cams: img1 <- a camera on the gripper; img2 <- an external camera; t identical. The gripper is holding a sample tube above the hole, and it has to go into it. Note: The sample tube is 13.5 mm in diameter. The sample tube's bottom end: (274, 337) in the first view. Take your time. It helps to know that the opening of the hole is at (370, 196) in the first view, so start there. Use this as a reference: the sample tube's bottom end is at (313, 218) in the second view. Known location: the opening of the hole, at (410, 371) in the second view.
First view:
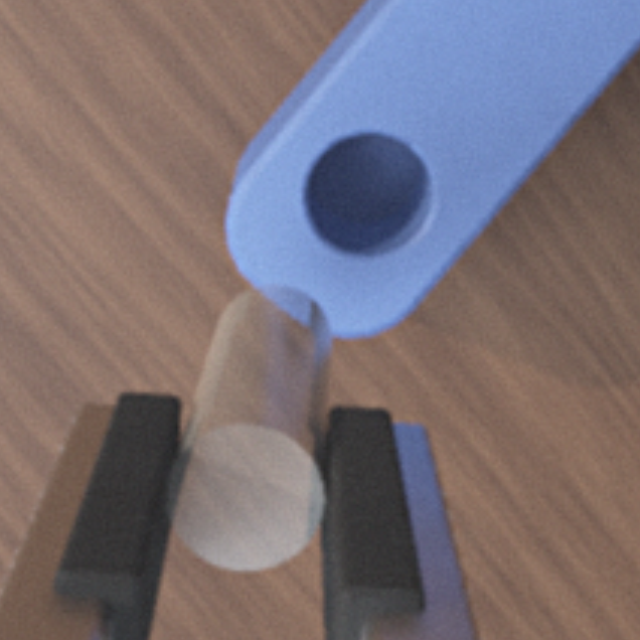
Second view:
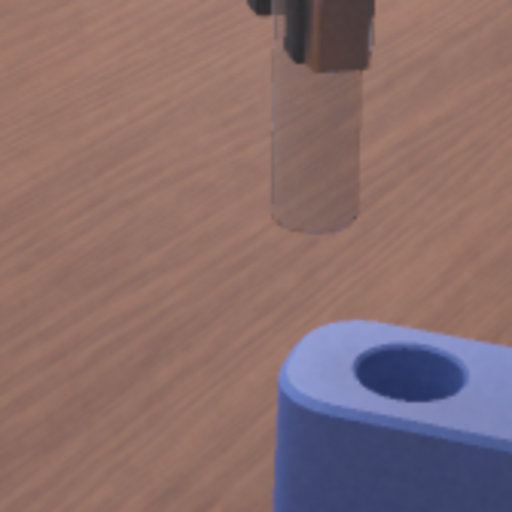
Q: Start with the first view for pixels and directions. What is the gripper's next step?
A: Swing the sample tube's rear end 3° to the right, pivoting on its leading end. Shift the sample tube 12.3 mm to the right and 11.8 mm toward the top of the picture. Then push it straight in.
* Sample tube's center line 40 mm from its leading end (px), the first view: (246, 489)
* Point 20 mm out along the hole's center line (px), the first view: (379, 234)
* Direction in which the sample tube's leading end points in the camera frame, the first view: [-0.01, -0.21, 0.98]
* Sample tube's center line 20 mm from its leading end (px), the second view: (316, 94)
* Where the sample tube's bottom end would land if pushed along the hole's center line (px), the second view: (308, 345)
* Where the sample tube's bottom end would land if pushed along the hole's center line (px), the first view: (277, 284)
